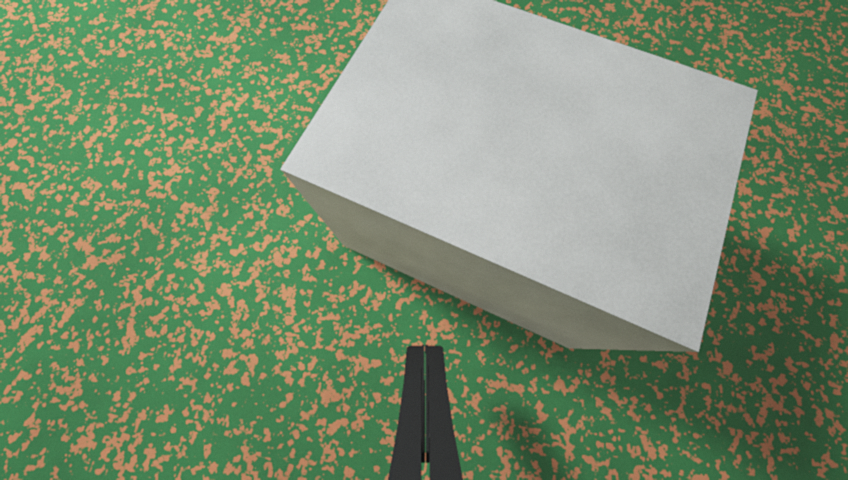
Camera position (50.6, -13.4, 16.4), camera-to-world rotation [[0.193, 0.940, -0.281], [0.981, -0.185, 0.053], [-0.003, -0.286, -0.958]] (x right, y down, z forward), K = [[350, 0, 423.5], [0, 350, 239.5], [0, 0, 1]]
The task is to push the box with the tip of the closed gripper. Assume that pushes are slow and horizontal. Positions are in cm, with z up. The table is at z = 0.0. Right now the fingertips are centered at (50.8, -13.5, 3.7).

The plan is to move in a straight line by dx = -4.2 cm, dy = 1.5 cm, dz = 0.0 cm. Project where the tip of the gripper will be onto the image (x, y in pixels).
(441, 229)

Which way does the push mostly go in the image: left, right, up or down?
up

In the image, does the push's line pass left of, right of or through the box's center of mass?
Left of it

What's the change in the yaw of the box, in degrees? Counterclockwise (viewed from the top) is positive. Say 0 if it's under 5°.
-9

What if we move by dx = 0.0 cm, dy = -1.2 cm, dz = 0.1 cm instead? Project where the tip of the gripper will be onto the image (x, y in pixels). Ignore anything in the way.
(389, 356)

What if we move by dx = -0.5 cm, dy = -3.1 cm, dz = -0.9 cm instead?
(339, 351)

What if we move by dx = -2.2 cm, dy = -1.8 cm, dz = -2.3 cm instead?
(374, 304)
